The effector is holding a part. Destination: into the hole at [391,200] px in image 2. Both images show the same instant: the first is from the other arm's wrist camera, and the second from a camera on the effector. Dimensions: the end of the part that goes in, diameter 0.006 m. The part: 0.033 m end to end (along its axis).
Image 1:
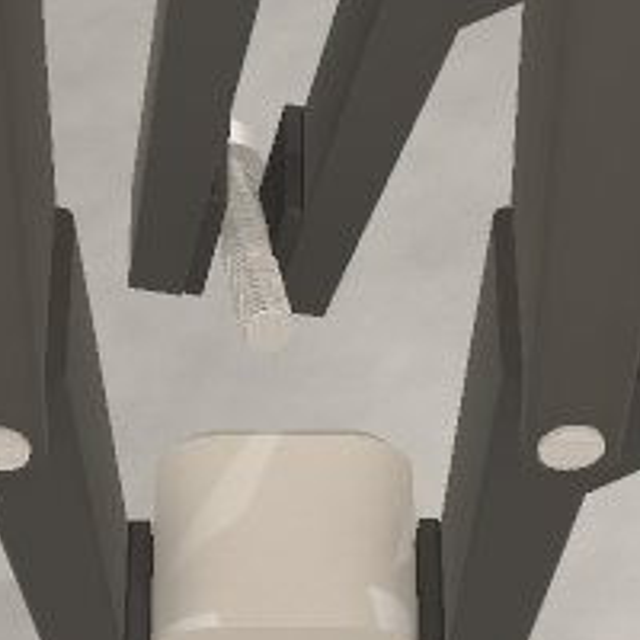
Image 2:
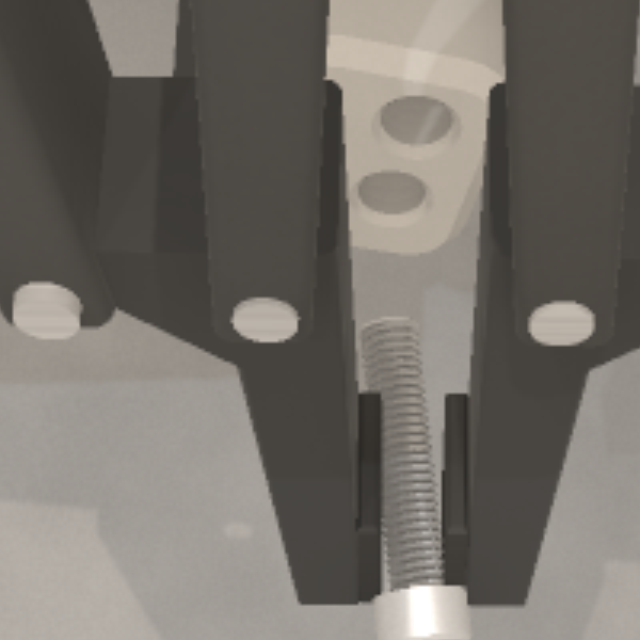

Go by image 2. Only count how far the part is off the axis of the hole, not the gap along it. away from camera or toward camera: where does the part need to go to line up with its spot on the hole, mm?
away from camera, 6 mm
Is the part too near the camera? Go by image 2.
Yes
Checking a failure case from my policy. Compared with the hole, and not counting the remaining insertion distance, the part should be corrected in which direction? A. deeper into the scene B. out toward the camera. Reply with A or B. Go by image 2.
A
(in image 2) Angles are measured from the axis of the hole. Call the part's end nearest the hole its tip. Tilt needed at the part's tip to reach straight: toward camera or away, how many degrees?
Away, 15°
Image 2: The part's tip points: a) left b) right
a
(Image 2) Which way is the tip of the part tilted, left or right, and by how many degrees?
Left, 7 degrees
